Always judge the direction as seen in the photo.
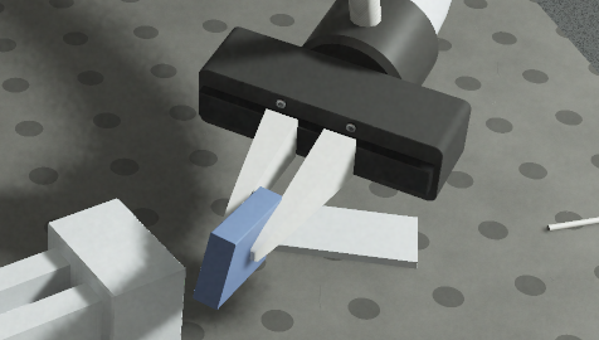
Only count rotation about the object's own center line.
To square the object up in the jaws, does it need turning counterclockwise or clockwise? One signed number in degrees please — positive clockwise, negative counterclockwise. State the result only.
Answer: -5
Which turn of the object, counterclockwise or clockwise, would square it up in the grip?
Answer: Counterclockwise
